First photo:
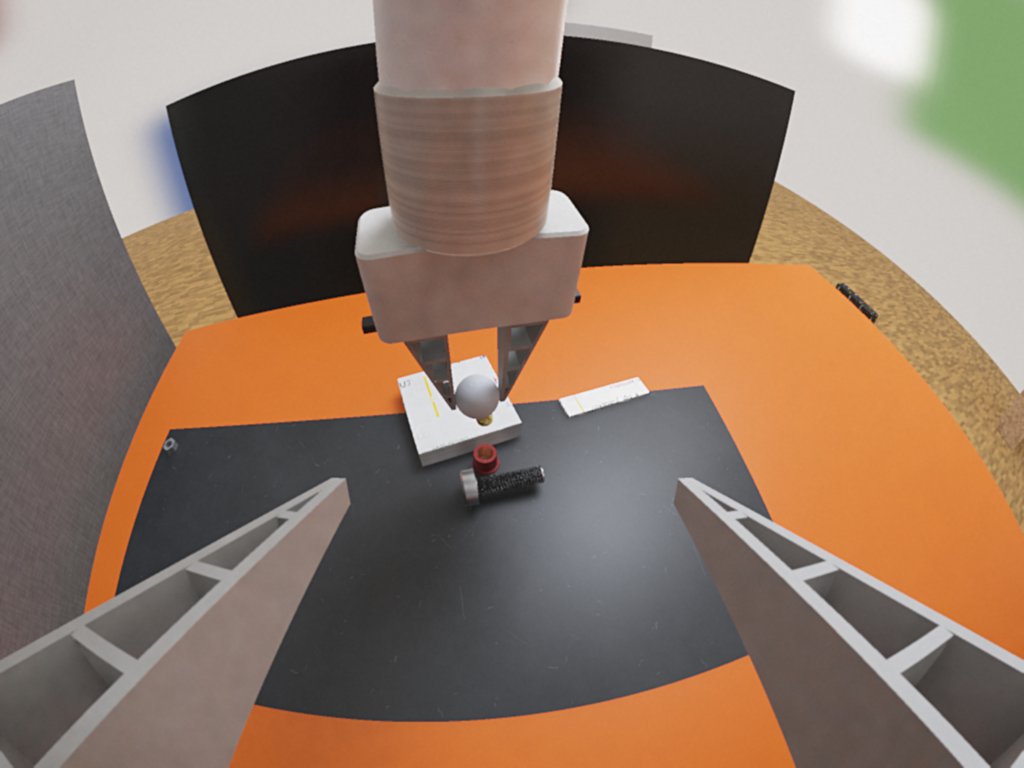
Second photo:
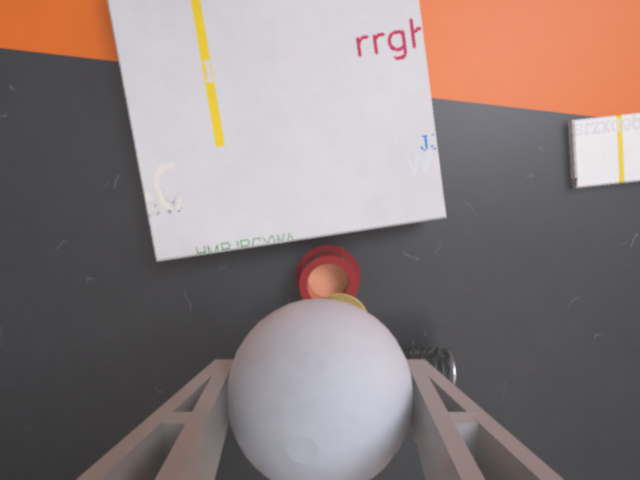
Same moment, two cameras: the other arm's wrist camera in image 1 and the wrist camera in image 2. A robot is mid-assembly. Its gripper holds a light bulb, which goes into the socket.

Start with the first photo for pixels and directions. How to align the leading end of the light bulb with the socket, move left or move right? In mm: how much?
left, 2 mm
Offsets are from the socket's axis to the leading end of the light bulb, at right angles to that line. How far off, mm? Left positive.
-2 mm
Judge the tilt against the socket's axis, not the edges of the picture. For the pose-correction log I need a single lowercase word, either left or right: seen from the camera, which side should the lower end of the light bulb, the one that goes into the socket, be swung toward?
left
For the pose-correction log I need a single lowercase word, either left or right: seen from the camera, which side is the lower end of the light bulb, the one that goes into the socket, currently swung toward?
right
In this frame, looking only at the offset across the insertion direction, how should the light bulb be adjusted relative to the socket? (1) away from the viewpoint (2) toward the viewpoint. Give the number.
2
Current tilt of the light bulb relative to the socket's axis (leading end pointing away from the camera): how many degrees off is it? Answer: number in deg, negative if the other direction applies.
8
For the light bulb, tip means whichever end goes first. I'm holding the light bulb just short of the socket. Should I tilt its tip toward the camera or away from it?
Toward the camera.
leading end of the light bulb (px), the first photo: [485, 419]
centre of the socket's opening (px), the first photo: [485, 453]
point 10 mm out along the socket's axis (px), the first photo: [484, 446]
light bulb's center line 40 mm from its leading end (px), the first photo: [475, 390]
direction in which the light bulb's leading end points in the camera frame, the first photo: [0.12, 0.57, 0.81]
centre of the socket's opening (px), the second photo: [328, 285]
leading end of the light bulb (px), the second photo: [340, 319]
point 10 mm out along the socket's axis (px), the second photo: [329, 291]
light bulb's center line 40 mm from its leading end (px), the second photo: [312, 415]
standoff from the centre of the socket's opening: 45 mm
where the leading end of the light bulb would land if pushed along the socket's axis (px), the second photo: [335, 283]
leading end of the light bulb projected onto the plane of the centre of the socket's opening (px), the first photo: [487, 452]
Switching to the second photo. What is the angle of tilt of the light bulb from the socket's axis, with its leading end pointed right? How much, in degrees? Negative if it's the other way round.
9
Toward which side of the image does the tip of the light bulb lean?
Right
